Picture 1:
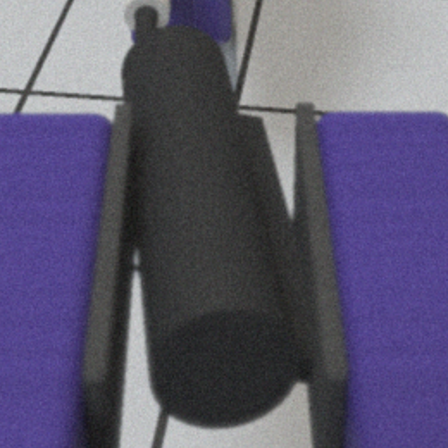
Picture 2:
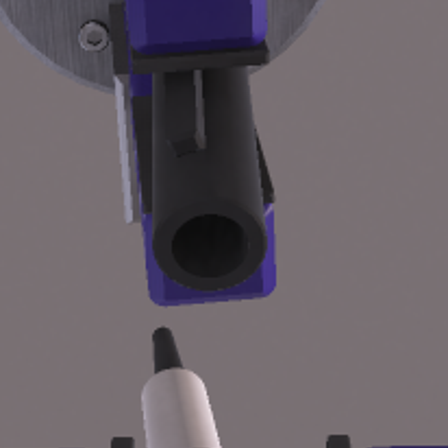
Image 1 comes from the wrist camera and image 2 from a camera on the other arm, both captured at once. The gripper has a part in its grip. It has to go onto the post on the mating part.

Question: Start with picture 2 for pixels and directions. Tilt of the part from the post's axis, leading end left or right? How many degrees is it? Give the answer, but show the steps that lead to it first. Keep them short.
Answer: Leading end at (210, 246)
30 mm back along its center line: (201, 91)
If it were straight, that would be at (175, 117)
The difference has a component of 30.5 px right
At about 8.88 px/mm, that's 30.5 / 8.88 = 3.4 mm
Its rear end leans asin(3.4 / 30) = 7° that way, so its leading end points left
Answer: 7° left

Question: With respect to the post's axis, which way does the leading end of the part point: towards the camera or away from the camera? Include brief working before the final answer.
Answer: Leading end at (210, 246)
30 mm back along its center line: (201, 91)
If it were straight, that would be at (175, 117)
The difference has a component of 20.5 px towards the camera
At about 8.12 px/mm, that's 20.5 / 8.12 = 2.5 mm
Its rear end leans asin(2.5 / 30) = 5° that way, so its leading end points away from the camera
Answer: Away

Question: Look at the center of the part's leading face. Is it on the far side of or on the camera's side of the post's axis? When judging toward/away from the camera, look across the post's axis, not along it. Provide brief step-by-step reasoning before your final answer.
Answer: Picture 2: leading end at (210, 246), post at (162, 335)
Picture 1: leading end at (173, 70), post at (144, 62)
Let g be the gap along the axis, d the offset away from picture 2's camera, and s the offset to the right in picture 2
s ≈ 6.1 mm
In picture 2 it looks 7.3 mm out along the axis: 0.54 g - 0.84 d + 0.04 s = 7.3
In picture 1 it looks 3.1 mm across the axis (right is positive): -1.0 d + 0.07 s = 3.1
Solving: g = 8.9 mm, d = -2.7 mm
Answer: Camera's side
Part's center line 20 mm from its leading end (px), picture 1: (194, 189)
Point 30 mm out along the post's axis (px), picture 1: (133, 266)
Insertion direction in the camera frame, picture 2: [0.14, 0.40, -0.91]
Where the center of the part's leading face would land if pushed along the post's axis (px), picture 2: (223, 295)
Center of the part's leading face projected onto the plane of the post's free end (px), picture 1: (174, 20)

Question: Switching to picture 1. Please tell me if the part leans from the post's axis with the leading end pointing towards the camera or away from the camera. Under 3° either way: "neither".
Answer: Away

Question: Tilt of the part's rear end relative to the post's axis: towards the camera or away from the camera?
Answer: Towards

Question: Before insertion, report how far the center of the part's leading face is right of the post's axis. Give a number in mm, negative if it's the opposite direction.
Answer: 3.2

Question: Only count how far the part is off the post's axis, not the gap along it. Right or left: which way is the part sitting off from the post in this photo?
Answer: right
